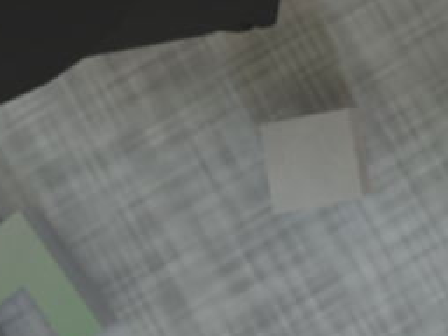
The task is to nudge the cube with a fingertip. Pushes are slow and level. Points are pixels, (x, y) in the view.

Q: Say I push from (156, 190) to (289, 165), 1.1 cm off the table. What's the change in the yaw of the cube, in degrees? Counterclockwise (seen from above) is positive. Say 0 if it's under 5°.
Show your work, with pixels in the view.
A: In the view, it goes mostly right.
The center of mass is at (318, 158).
The push's line passes through the center of mass.
Pushing right, through the center of mass, slides it with almost no turn.
Answer: 0
